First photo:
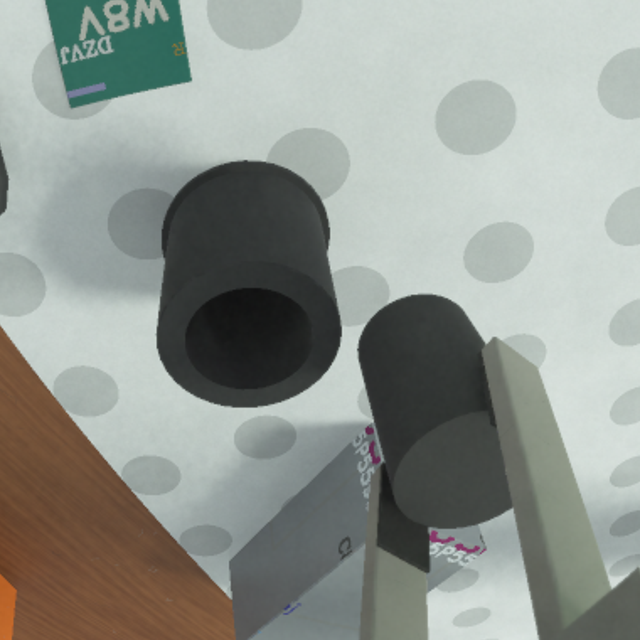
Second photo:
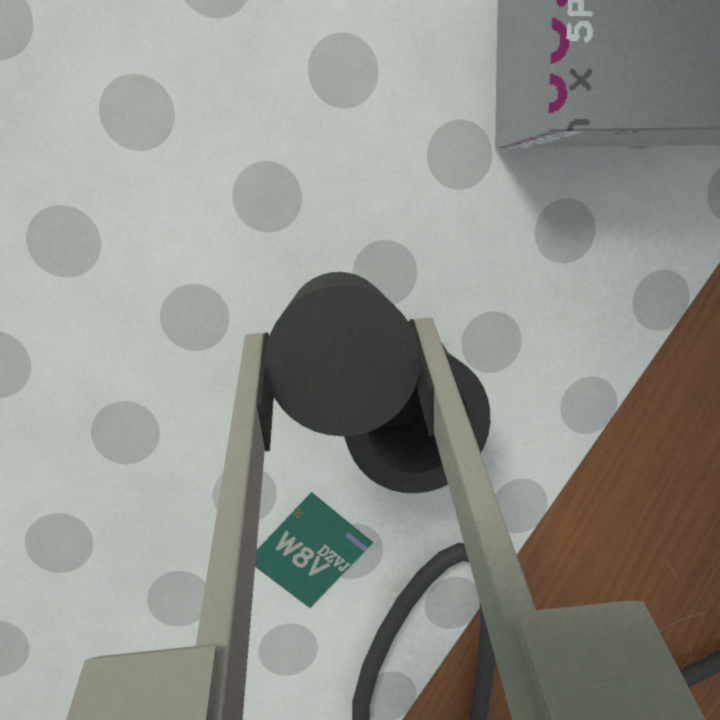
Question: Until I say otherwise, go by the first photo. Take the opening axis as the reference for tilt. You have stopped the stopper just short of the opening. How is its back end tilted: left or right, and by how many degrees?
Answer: Right, 3°
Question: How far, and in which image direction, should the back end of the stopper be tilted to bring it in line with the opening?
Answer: 3° to the left
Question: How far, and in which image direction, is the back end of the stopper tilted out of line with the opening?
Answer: 3° to the right
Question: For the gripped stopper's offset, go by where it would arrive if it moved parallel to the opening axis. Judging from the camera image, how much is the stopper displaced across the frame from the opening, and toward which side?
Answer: 36 mm toward the right
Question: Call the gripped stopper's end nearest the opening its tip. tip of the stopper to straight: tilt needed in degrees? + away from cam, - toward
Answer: -5°
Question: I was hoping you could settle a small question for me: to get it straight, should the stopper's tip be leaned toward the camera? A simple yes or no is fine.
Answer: Yes
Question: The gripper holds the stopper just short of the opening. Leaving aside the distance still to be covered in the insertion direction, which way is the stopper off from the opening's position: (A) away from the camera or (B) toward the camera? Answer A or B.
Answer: A
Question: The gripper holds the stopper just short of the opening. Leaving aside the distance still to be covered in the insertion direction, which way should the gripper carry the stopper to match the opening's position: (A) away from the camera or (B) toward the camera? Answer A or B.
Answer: B
